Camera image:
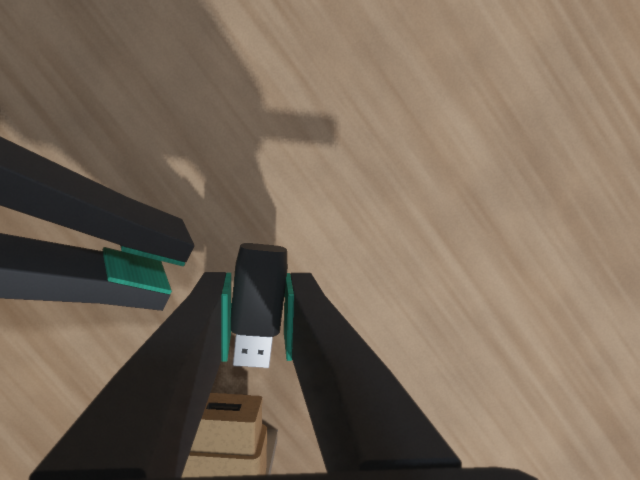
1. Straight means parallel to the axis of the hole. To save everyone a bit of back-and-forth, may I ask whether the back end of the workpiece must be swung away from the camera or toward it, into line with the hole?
Away
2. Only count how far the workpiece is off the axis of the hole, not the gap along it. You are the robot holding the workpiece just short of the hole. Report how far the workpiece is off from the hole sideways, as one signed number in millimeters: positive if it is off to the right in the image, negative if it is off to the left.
+9.3 mm
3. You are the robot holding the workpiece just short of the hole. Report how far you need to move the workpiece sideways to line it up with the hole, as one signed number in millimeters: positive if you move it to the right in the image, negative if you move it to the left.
-9.3 mm
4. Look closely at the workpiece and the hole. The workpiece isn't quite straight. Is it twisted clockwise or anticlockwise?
anticlockwise
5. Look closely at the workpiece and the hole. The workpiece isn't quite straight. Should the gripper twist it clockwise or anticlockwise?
clockwise
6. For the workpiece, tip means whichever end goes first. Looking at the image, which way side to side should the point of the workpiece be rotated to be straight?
Right
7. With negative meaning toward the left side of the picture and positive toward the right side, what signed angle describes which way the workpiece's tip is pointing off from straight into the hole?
-5°
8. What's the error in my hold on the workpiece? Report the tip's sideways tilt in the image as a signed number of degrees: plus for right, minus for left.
-5°
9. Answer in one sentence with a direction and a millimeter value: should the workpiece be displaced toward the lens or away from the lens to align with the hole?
It should be displaced 9.6 mm away from the lens.
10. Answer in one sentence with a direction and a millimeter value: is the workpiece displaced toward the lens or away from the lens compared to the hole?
It is displaced 9.6 mm toward the lens.
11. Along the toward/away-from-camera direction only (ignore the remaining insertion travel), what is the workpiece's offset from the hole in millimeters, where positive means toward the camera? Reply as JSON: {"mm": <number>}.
{"mm": 9.6}
